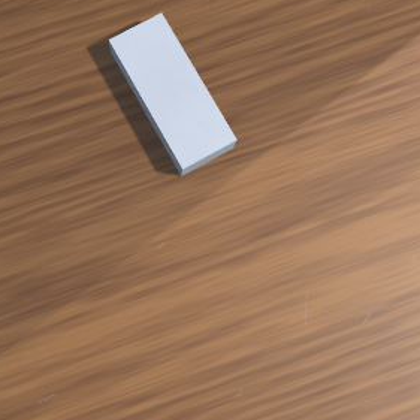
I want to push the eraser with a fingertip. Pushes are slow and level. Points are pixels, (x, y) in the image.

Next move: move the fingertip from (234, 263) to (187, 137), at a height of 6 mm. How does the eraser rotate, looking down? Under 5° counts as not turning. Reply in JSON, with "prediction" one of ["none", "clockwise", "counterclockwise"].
{"prediction": "none"}
